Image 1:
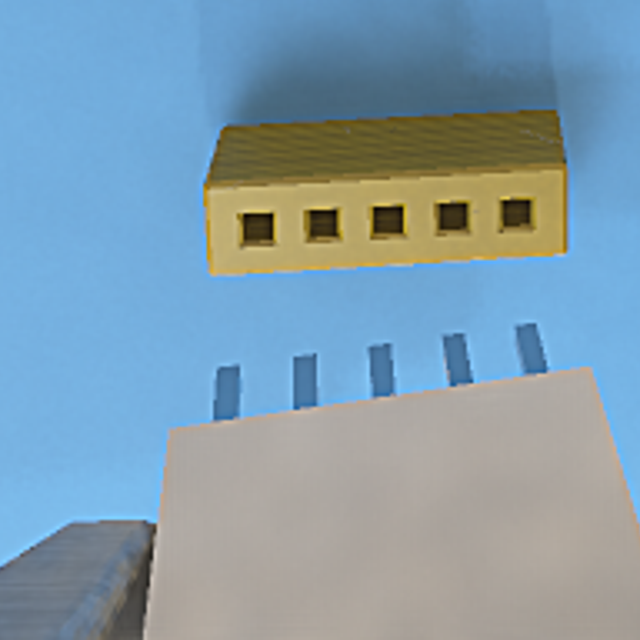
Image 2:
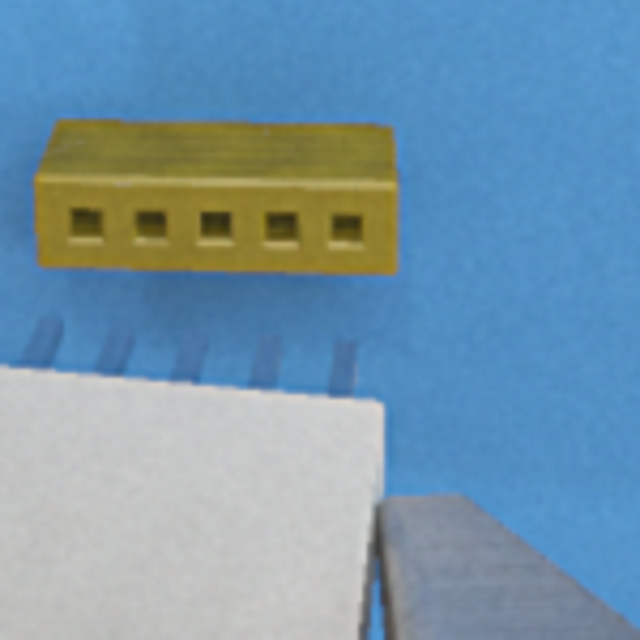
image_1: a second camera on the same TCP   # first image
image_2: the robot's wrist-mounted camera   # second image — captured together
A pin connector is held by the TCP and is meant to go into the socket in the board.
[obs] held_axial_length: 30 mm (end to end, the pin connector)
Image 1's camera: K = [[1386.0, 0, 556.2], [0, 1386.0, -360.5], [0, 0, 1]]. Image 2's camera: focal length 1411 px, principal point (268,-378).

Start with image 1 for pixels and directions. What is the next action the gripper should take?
Tilt the pin connector's tail end 6° left, pivoting on its leading end. Move the pin connector 1 mm closer to the camera. Then slide it straight in.
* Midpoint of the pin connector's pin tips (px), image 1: (380,354)
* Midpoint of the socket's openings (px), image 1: (388,221)
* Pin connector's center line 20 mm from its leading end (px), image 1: (401,597)
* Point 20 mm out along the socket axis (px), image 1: (376,403)
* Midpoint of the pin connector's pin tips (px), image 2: (197,338)
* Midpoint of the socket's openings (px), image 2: (215,228)
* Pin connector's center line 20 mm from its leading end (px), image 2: (121,588)
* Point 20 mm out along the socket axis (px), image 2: (187,417)
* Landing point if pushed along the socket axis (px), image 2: (215,216)
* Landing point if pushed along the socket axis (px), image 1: (388,234)
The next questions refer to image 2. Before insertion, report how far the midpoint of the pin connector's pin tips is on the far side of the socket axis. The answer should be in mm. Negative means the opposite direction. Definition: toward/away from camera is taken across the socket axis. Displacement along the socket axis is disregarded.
-1
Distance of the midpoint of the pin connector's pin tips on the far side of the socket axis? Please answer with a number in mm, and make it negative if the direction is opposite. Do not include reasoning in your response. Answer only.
-1
